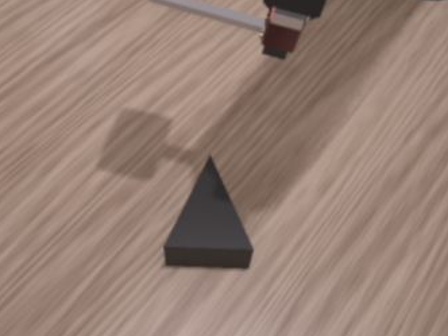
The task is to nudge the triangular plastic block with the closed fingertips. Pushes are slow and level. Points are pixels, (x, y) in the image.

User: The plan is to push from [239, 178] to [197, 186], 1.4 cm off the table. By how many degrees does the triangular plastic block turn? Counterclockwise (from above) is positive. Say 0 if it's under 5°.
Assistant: 43
